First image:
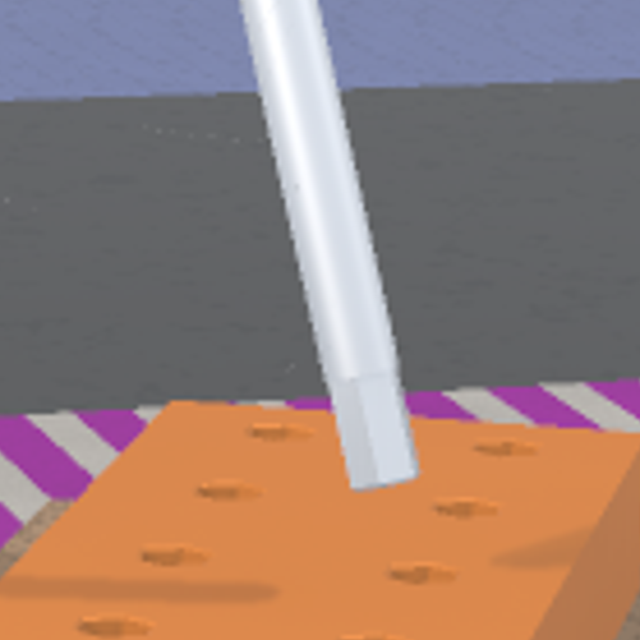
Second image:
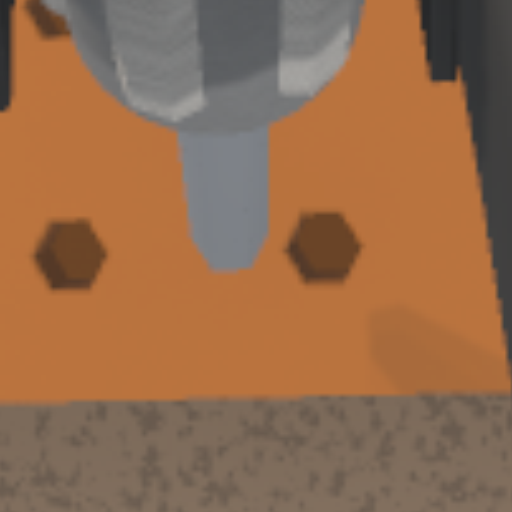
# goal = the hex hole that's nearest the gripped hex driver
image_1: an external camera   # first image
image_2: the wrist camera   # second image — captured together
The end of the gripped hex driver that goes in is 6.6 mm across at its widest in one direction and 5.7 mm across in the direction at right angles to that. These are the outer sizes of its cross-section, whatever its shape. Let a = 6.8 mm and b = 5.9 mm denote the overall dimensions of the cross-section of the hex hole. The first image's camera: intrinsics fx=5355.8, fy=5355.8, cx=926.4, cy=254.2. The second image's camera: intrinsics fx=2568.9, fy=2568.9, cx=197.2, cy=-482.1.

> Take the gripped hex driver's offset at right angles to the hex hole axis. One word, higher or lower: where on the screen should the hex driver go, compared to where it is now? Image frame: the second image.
lower
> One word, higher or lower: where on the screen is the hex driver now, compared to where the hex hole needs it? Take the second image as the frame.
higher
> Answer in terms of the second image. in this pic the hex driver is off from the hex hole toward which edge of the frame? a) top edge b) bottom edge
a
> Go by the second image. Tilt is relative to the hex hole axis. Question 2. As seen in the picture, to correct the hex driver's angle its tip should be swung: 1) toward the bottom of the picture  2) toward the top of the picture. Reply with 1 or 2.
2
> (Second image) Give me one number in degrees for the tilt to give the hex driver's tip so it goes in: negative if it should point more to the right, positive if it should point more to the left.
-7.0°
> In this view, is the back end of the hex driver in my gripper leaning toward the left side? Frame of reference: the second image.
No
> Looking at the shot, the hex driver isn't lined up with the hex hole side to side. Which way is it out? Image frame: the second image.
Left
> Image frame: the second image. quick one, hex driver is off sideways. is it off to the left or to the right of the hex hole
to the left
